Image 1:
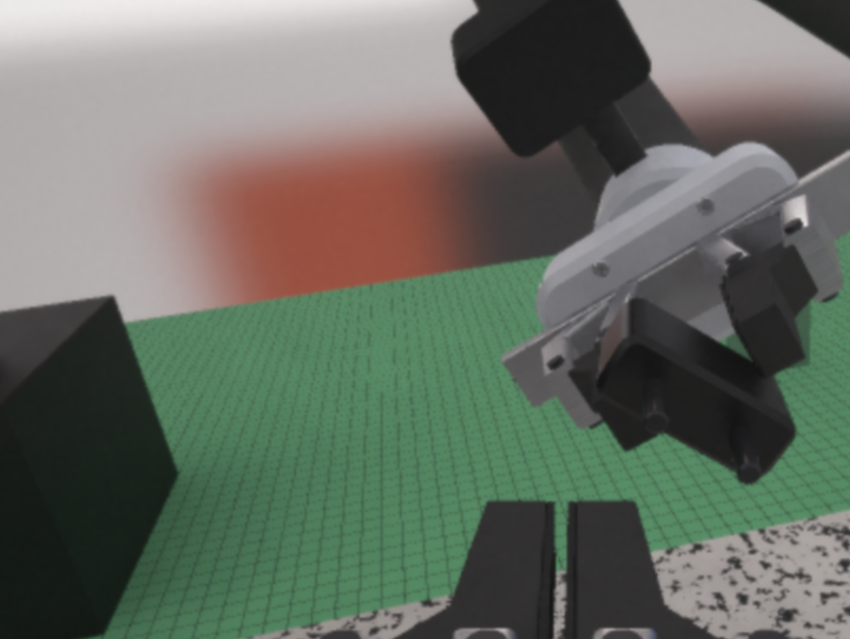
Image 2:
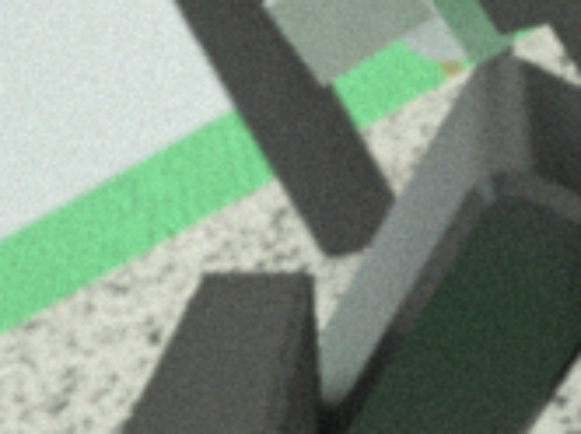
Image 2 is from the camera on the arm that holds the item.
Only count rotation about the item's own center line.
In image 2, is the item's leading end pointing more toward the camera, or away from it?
away
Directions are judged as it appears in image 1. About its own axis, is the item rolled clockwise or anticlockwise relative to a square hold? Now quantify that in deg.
28° anticlockwise
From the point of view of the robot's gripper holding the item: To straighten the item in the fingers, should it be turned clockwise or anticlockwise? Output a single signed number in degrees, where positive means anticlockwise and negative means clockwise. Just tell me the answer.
+28
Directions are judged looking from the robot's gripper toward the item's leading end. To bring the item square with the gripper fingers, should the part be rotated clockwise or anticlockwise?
anticlockwise
